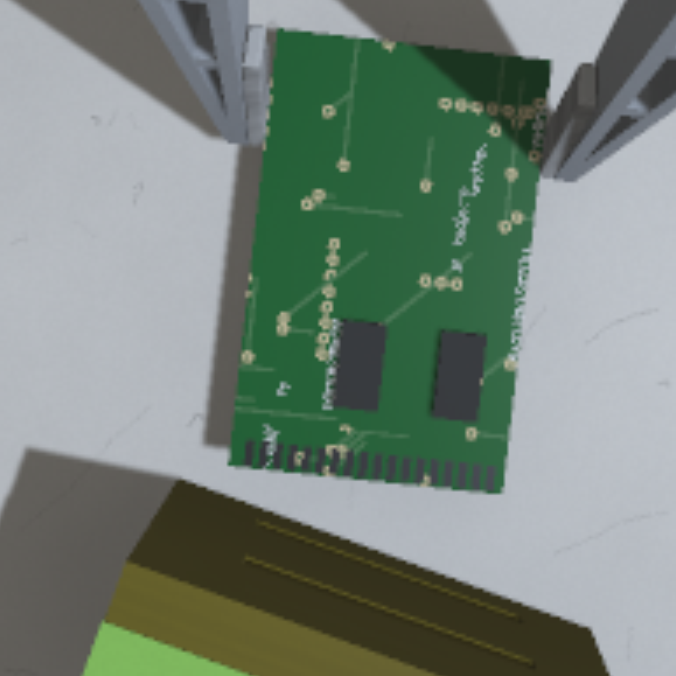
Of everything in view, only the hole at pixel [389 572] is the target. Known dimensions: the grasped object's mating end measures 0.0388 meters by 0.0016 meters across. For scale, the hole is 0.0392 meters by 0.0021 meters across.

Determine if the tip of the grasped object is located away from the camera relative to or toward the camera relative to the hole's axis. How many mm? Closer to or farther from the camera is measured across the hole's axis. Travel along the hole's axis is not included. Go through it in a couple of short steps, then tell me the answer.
Tip at [365, 479], hole at [389, 572]
Gap along the axis ≈ 10.8 mm
Pushed straight in, it lands at [339, 550]
Its miss has a component of 0.6 px away from the camera
Scale that way ≈ 2.43 px/mm
Offset = 0.6 / 2.43 = 0.2 mm
Answer: 0.2 mm away
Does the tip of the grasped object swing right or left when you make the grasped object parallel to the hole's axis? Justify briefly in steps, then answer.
Tip at [365, 479]
50 mm back along its center line: [405, 126]
If it were straight, that would be at [488, 145]
The difference has a component of 83.8 px left
At about 7.12 px/mm, that's 83.8 / 7.12 = 11.8 mm
Its tail end leans asin(11.8 / 50) = 14° that way, so its tip points right
Answer: left
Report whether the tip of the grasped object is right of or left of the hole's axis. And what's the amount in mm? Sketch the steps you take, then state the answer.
Tip at [365, 479], hole at [389, 572]
Gap along the axis ≈ 10.8 mm
Pushed straight in, it lands at [339, 550]
Its miss has a component of 54.8 px left
Scale that way ≈ 7.15 px/mm
Offset = 54.8 / 7.15 = 7.7 mm
Answer: 7.7 mm left
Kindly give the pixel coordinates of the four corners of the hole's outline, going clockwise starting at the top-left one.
[259, 521], [520, 617], [522, 623], [257, 526]
